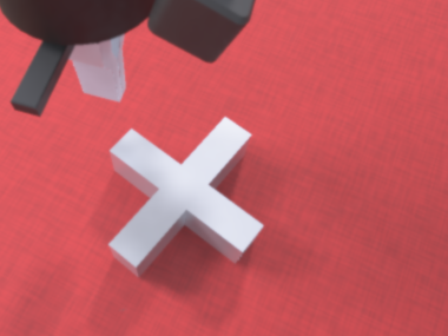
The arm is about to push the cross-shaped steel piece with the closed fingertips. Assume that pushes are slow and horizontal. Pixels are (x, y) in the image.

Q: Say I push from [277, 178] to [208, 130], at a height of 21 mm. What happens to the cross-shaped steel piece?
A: It slides, and turns counterclockwise by about 30° (seen from above).
